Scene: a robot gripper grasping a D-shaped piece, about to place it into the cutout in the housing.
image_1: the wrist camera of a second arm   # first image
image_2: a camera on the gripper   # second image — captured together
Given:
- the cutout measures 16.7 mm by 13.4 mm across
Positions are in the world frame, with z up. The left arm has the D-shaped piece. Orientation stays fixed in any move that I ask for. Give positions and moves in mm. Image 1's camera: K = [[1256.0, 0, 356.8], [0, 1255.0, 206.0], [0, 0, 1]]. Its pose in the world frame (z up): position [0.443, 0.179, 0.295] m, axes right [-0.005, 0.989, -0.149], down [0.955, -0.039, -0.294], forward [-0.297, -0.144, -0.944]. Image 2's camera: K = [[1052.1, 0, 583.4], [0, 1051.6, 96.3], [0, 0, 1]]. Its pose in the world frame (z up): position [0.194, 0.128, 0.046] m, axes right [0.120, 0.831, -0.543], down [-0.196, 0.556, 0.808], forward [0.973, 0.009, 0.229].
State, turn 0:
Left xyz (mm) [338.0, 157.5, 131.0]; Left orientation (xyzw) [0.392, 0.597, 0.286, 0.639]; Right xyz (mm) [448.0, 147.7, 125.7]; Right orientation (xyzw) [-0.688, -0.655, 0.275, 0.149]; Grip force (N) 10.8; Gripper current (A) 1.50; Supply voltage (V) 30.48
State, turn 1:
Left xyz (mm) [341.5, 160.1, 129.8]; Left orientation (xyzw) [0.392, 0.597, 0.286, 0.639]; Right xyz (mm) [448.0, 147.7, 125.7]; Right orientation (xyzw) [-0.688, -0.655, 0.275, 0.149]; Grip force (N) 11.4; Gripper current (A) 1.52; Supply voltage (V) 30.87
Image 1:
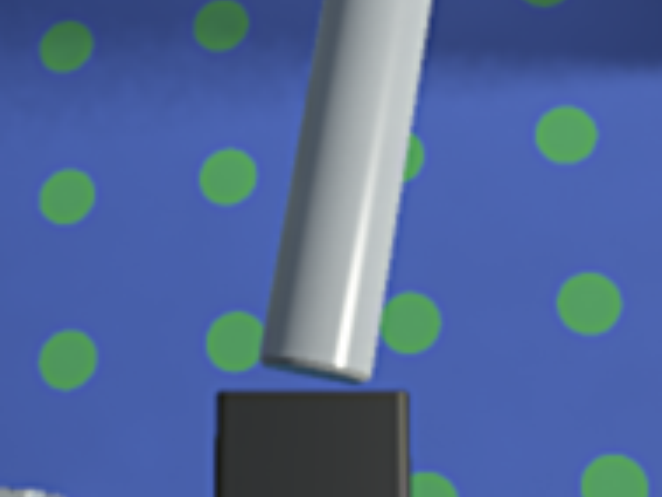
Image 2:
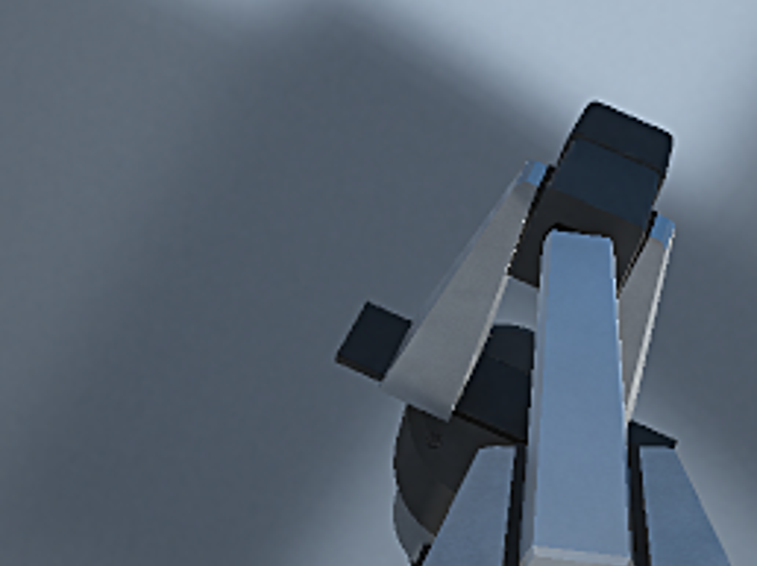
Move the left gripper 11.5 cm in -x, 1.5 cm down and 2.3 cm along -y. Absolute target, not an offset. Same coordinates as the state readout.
[226.5, 137.1, 114.8]
